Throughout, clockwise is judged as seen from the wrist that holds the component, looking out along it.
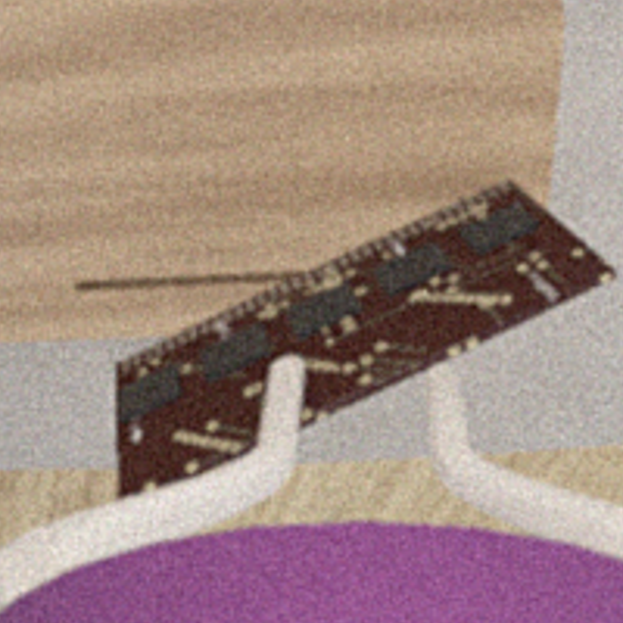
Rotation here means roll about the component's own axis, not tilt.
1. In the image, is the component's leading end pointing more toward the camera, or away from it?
away
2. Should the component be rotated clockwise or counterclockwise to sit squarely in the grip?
clockwise
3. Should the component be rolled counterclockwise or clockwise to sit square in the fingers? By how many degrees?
clockwise, 20.6°
